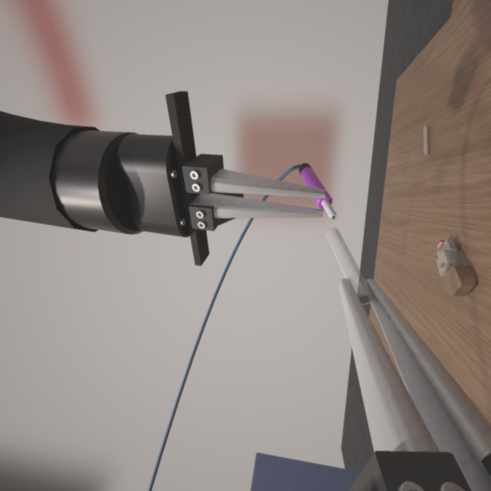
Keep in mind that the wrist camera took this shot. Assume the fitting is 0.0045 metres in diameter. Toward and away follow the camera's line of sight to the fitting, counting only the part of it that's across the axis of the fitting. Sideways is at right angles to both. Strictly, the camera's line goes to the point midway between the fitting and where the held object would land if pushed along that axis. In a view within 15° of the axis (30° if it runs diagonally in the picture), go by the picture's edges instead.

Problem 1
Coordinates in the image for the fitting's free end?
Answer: (334, 217)
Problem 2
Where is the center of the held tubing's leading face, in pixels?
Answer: (332, 232)
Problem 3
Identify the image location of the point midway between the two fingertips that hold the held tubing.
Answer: (356, 282)
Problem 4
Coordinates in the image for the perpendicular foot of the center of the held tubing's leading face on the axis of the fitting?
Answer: (335, 219)
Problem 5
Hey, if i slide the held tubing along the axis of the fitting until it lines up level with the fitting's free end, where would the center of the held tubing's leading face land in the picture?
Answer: (331, 230)
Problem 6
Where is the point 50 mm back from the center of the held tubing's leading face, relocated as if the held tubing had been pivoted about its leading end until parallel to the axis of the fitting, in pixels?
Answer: (366, 296)
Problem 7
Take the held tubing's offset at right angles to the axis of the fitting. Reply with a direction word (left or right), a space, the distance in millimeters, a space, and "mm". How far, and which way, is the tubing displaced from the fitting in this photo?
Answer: left 5.0 mm
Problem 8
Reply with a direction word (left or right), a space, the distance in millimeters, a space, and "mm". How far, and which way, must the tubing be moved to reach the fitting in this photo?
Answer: right 5.0 mm
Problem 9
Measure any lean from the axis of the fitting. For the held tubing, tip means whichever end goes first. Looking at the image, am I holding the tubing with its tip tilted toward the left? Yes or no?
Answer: No
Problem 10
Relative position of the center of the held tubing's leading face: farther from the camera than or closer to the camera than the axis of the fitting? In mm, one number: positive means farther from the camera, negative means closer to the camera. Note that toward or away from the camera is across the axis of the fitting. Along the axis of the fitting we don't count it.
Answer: 6.9
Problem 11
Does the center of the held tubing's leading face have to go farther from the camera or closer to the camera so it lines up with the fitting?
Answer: closer
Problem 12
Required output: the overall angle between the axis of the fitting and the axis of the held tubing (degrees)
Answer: 2 degrees
